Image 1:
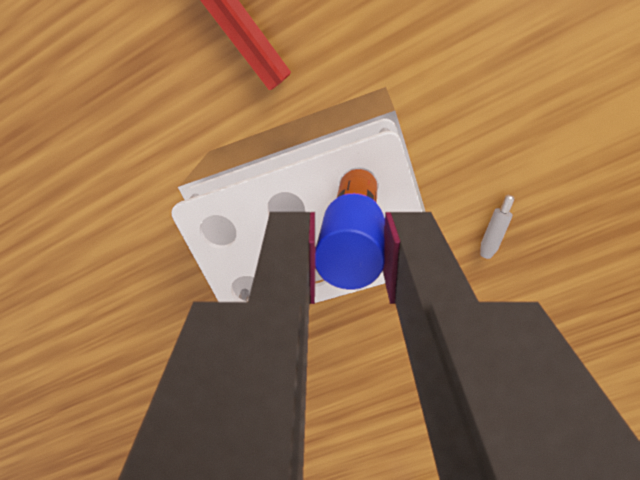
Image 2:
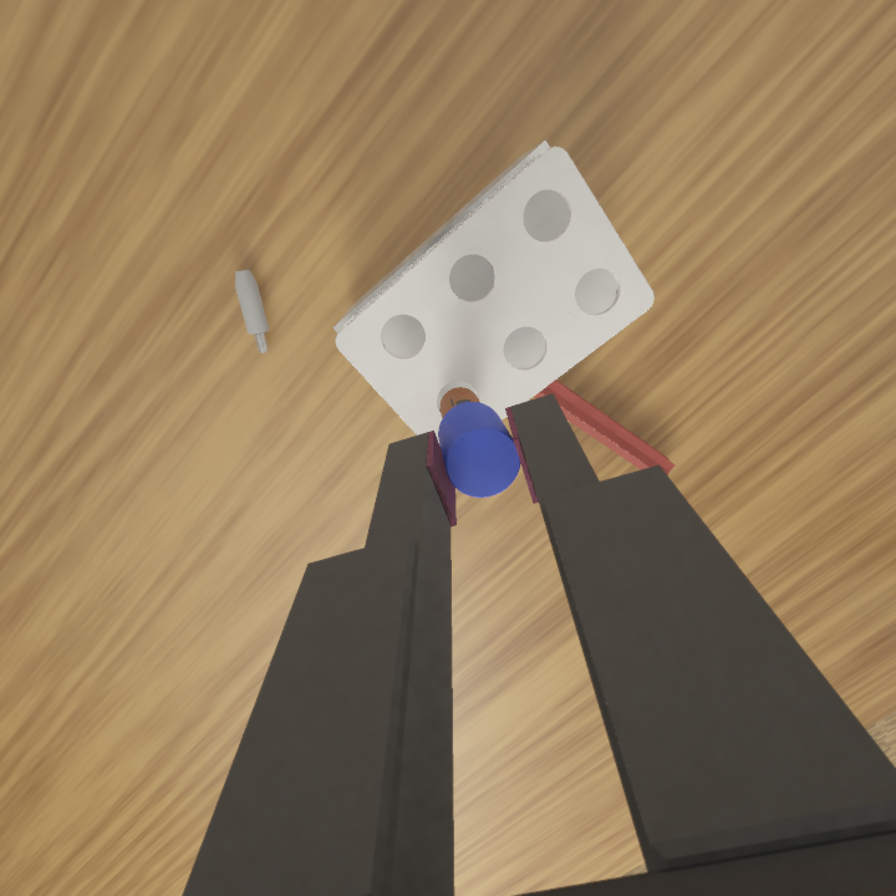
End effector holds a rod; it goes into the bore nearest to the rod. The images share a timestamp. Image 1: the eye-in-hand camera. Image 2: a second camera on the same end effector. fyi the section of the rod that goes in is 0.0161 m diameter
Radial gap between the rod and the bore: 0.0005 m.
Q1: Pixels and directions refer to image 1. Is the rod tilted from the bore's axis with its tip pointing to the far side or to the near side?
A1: Near side

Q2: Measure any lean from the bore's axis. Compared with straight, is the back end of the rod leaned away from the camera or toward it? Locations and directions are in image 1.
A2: Away from the camera

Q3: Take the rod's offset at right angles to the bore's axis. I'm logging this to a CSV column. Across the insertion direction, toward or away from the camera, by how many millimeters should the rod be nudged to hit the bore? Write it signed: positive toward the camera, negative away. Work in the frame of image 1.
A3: -1.2

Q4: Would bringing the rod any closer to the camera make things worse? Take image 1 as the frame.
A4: Yes

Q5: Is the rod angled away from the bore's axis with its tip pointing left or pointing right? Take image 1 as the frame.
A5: Right

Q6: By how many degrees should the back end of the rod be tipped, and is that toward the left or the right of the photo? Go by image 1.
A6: 4.1°, toward the right.

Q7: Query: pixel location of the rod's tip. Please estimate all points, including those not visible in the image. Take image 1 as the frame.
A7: (358, 185)

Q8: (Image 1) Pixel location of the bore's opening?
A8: (358, 186)

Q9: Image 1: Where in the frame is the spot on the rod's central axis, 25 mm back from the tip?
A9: (355, 210)

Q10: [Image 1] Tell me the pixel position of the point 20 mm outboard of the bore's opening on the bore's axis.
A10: (359, 204)

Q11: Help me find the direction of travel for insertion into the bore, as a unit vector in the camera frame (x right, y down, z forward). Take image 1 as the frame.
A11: [0.05, -0.46, 0.89]

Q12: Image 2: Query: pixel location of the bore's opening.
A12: (458, 401)

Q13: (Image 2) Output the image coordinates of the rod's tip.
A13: (459, 405)

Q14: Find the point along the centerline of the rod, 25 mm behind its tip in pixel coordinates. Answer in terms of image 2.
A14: (467, 424)

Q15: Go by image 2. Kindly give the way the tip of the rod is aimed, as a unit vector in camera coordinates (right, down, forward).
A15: [-0.10, -0.35, 0.93]

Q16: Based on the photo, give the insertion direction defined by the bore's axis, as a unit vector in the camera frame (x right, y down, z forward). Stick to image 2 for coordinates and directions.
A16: [-0.04, -0.40, 0.91]

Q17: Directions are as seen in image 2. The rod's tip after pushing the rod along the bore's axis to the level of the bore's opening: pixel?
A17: (458, 404)

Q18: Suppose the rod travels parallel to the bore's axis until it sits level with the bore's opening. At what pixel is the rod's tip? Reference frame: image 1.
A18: (358, 183)
